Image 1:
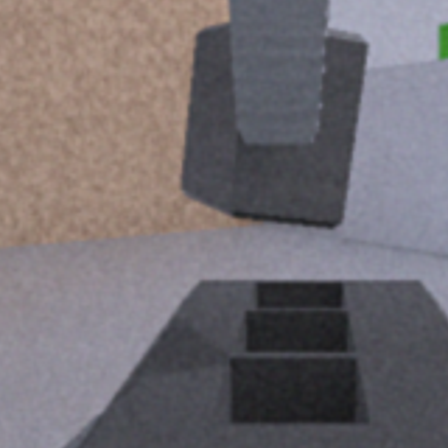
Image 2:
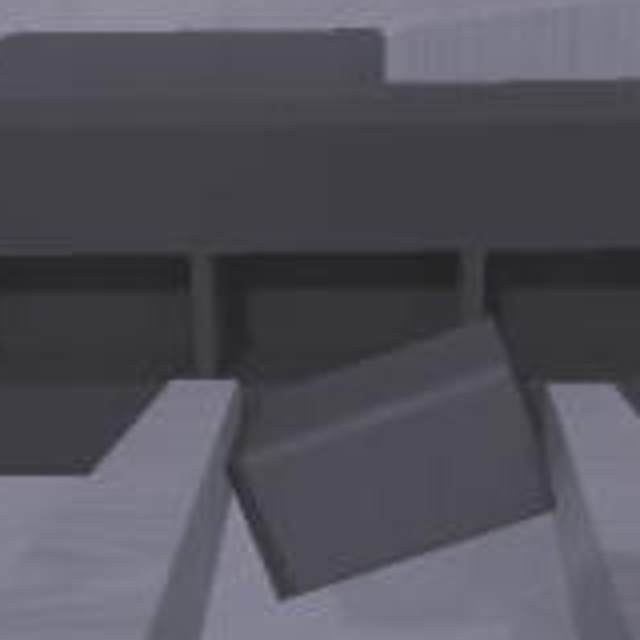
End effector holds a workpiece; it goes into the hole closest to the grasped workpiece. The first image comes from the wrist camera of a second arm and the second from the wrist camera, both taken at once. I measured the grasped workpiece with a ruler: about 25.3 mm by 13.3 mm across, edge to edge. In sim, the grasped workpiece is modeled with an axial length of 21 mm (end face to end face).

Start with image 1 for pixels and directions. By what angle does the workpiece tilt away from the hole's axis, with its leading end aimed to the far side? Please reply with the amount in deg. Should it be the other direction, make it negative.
-1
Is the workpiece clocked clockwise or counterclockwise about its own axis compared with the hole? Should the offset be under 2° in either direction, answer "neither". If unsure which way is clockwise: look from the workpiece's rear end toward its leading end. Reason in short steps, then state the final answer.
Across its leading end, its midline runs from (208, 206) to (298, 217)
Matched to the hole, that would run from (207, 205) to (301, 218)
So it's rolled about 19° counterclockwise
Answer: counterclockwise
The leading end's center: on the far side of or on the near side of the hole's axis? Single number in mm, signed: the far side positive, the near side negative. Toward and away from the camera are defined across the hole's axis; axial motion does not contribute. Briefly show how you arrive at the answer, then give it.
Image 1: leading end at (254, 212), hole at (295, 330)
Image 2: leading end at (390, 419), hole at (339, 318)
Let g be the gap along the axis, d the offset away from image 1's camera, and s the offset to the right in image 1
s ≈ -5.0 mm
In image 1 it looks 14.4 mm out along the axis: 0.98 g + 0.2 d = 14.4
In image 2 it looks 5.5 mm across the axis (right is positive): -1.0 d - 0.09 s = 5.5
Solving: g = 15.7 mm, d = -5.0 mm
Answer: -5.0
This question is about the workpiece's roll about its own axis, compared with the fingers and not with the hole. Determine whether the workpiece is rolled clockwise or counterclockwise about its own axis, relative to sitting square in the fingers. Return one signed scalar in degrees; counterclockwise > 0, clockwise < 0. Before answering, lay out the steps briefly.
Across its leading end, its midline runs from (208, 206) to (298, 217)
Square in the fingers, that would run from (207, 205) to (301, 218)
So it's rolled about 20° counterclockwise
Answer: 20
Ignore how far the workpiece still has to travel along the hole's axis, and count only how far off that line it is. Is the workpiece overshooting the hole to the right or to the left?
left
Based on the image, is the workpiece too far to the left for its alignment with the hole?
Yes
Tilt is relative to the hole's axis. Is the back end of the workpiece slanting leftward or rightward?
It slants rightward.
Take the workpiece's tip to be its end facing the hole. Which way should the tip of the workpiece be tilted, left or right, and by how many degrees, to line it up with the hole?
Right, 8 degrees
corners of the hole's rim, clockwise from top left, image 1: (245, 311), (347, 311), (356, 352), (231, 352)
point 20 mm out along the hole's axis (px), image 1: (294, 173)
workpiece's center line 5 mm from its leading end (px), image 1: (259, 170)
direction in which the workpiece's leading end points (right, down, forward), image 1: [-0.14, 0.95, 0.27]
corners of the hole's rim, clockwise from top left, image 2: (210, 253), (465, 250), (463, 381), (217, 384)
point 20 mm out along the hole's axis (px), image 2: (335, 391)
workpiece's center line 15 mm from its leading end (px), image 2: (391, 467)
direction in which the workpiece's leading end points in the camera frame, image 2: [0.02, -0.24, 0.97]
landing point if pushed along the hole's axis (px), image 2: (387, 360)
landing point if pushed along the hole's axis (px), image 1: (256, 338)
